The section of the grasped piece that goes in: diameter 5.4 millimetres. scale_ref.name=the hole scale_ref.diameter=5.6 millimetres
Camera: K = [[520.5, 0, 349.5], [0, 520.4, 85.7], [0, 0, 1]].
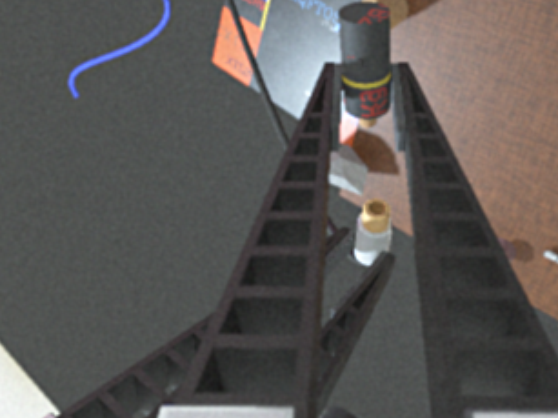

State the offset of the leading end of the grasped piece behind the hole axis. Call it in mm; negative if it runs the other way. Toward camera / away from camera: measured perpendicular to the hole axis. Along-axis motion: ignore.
3
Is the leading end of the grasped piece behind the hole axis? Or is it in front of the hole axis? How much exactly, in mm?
behind, 3 mm
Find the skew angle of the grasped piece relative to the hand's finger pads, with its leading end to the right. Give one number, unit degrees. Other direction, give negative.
2
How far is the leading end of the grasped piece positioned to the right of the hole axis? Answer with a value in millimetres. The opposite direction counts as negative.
-6
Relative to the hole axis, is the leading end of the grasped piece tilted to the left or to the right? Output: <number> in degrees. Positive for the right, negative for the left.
6
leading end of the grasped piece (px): (368, 122)
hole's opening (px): (377, 207)
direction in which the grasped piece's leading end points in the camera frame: [0.05, 0.83, 0.56]
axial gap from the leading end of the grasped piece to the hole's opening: 34 mm
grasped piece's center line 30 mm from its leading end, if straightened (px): (376, 37)
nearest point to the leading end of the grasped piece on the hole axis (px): (387, 131)
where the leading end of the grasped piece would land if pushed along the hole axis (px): (360, 198)
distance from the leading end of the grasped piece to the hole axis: 7 mm
